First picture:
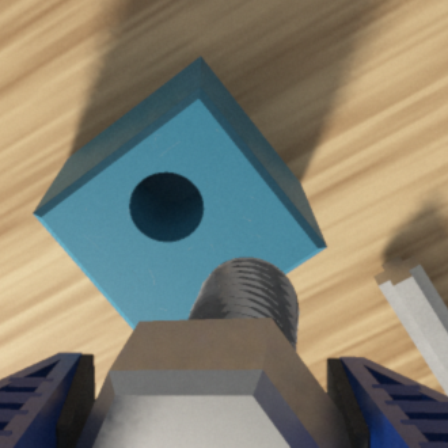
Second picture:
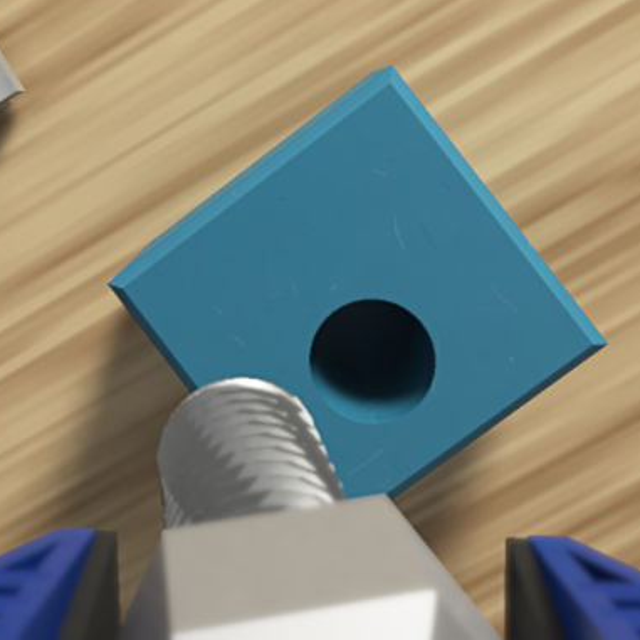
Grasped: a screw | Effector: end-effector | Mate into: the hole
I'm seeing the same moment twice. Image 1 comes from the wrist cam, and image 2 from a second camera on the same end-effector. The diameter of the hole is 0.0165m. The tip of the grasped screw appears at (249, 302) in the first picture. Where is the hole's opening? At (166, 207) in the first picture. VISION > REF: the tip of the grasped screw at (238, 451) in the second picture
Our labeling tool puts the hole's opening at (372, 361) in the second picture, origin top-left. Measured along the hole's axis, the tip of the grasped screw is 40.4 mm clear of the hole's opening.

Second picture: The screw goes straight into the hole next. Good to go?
Not yet. Swing the screw's rear end 9° left and 7° up in the image, pivoting on its tip. Shift the screw 15 mm right. Then push it straight in.
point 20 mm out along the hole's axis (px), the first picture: (161, 246)
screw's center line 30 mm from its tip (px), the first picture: (225, 398)
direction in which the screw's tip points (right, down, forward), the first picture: [0.25, -0.13, 0.96]
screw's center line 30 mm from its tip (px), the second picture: (283, 631)
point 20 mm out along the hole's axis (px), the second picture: (383, 401)
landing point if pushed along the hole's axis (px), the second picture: (254, 357)
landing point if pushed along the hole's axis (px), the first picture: (237, 209)
